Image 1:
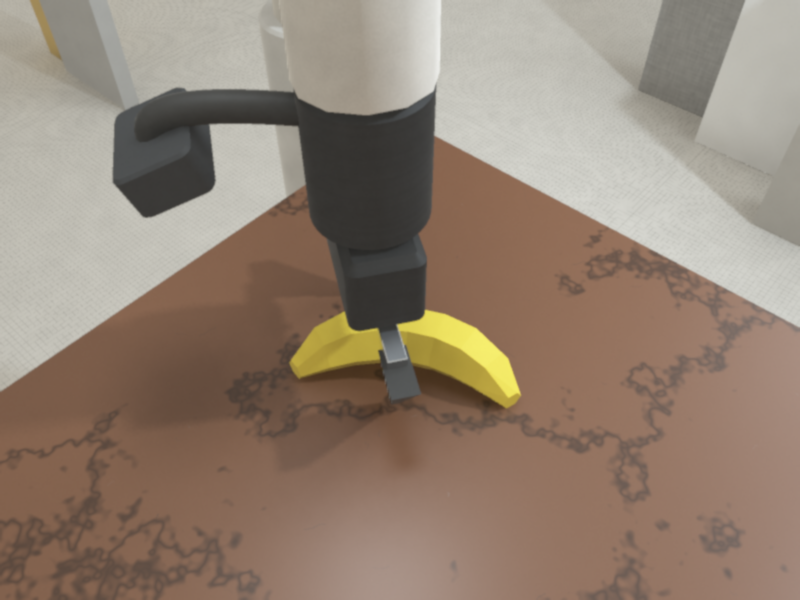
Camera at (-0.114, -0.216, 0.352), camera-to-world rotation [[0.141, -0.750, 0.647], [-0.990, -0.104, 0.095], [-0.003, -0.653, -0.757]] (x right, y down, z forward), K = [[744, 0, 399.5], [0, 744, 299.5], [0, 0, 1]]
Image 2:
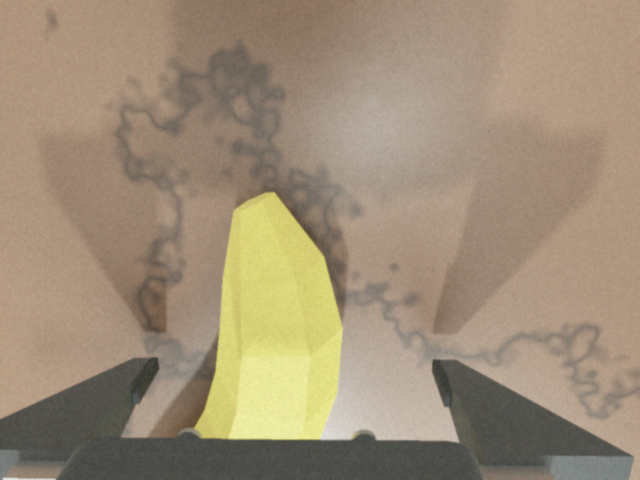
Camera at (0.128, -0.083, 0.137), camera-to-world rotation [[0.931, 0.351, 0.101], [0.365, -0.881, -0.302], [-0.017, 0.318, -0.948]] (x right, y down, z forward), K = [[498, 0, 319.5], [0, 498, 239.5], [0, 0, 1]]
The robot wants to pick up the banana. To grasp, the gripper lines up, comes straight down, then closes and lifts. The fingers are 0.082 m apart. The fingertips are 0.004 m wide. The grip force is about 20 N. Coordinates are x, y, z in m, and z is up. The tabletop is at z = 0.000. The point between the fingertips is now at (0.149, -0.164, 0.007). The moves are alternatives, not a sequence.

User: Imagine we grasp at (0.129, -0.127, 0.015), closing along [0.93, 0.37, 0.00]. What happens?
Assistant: It slips out of the fingers as they lift.

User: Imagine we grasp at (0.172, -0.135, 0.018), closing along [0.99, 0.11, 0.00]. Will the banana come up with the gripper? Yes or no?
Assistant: No

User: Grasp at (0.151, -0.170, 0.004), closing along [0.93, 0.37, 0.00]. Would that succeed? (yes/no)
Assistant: yes

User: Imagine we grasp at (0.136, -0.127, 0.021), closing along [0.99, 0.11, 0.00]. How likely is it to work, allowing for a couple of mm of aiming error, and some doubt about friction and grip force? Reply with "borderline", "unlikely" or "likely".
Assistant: unlikely

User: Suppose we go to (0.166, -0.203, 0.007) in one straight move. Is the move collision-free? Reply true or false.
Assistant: false

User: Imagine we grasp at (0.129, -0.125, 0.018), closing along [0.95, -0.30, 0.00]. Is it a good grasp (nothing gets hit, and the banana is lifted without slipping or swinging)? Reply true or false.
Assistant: false

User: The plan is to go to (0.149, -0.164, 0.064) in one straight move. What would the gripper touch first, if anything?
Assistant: Nothing

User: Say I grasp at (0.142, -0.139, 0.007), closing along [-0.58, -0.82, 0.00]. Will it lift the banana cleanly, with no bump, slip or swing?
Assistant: Yes.

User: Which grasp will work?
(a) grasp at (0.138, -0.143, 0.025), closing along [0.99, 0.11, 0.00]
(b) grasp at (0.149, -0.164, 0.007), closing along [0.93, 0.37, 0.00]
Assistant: (b)

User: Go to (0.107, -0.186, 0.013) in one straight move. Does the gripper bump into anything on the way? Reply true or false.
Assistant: true
